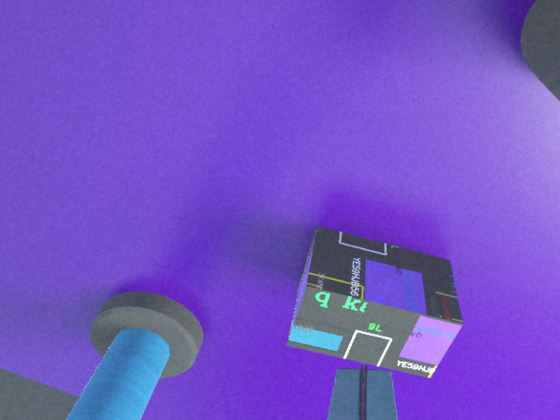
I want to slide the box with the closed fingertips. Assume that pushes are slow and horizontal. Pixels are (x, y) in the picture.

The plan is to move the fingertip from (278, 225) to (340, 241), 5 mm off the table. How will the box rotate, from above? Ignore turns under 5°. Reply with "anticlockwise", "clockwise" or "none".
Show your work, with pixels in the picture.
In the picture, it goes mostly right.
The center of mass is at (372, 300). Projected to the push's height, it's at (373, 275).
The push's line passes above the center of mass.
Pushing right, above the center of mass, turns it clockwise.
Answer: clockwise
